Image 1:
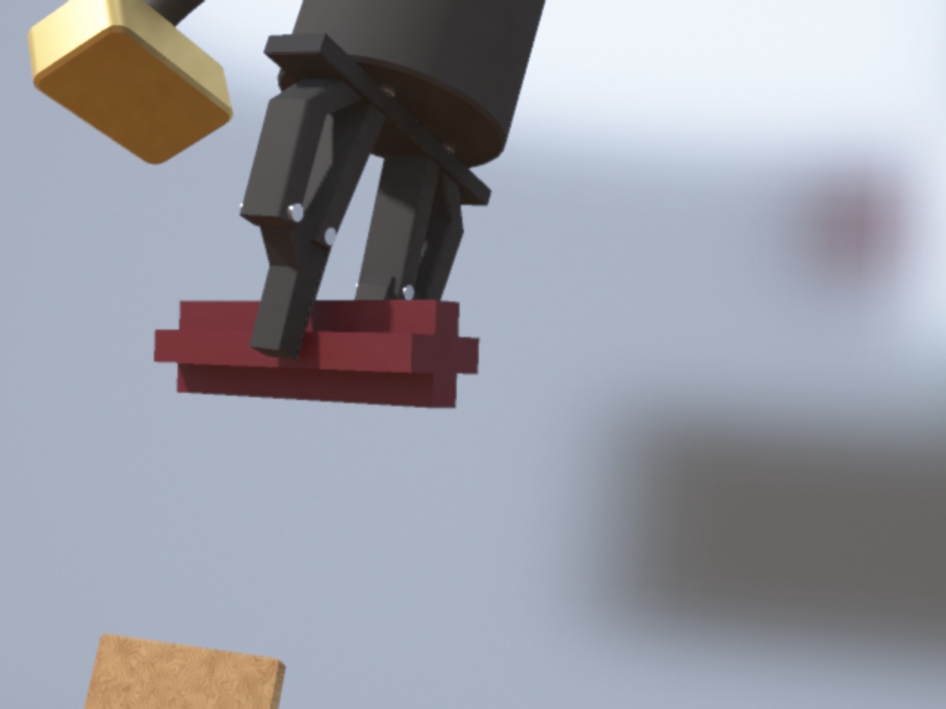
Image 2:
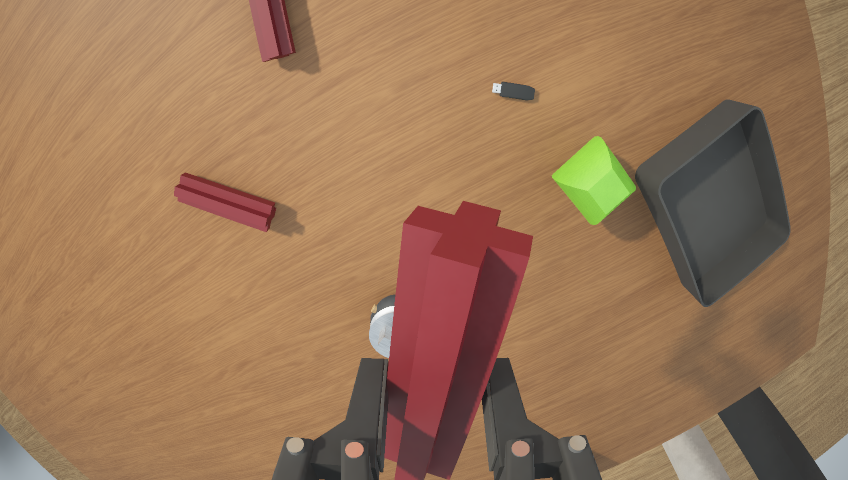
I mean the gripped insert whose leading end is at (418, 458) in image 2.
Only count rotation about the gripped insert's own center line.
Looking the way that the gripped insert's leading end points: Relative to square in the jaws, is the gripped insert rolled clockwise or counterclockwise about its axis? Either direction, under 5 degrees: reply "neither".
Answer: Clockwise

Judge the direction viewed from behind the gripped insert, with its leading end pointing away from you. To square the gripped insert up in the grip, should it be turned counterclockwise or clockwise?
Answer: Counterclockwise

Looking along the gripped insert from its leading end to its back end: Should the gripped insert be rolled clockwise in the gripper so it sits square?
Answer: Yes
